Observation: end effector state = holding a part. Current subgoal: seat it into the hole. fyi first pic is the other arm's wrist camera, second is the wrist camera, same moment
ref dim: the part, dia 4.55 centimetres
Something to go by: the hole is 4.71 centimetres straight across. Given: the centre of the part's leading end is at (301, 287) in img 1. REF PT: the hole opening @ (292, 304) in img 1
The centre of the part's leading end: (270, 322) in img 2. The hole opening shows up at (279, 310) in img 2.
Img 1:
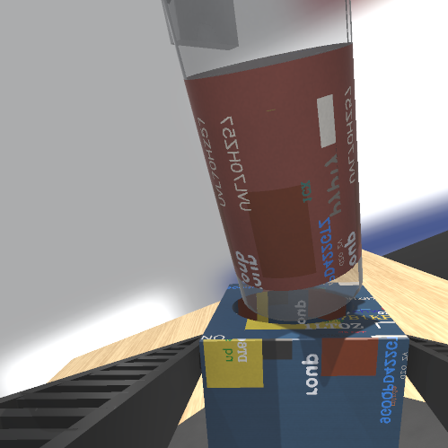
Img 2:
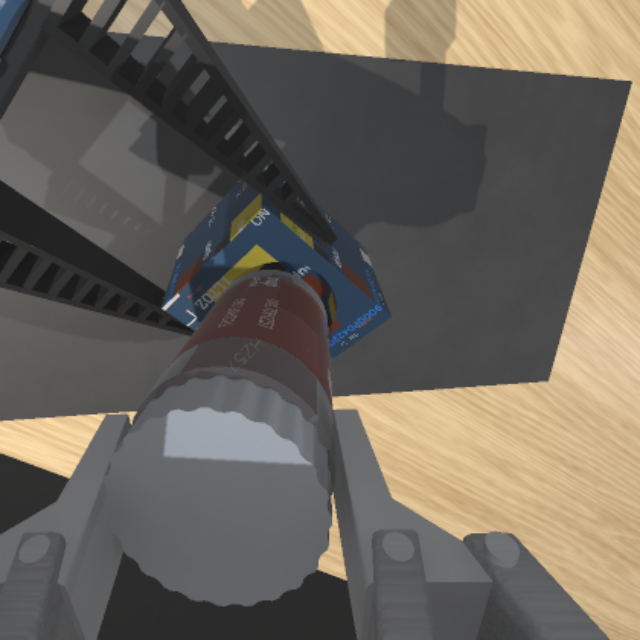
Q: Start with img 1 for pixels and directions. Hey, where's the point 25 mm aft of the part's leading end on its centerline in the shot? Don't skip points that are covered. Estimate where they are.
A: (292, 226)
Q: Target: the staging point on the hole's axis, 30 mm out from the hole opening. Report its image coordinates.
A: (292, 225)
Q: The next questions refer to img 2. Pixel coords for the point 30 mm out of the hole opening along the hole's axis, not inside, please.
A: (282, 360)
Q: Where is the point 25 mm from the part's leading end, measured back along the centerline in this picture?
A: (263, 347)
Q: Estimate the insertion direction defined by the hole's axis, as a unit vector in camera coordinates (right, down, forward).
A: [0.03, -0.54, 0.84]
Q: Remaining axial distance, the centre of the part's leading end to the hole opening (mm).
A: 7.1 mm
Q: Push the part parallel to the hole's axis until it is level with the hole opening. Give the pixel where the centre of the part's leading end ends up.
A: (270, 312)
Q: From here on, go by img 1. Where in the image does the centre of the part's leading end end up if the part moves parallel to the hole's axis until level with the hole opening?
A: (301, 305)
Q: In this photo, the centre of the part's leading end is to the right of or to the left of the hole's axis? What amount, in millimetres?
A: 3.5 mm right
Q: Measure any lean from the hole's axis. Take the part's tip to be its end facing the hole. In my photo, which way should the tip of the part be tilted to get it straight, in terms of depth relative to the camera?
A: Toward the camera
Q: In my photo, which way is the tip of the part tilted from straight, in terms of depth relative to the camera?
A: Away from the camera
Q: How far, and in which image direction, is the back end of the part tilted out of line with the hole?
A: 8° to the left
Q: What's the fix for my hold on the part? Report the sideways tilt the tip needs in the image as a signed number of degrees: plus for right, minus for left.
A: -8°
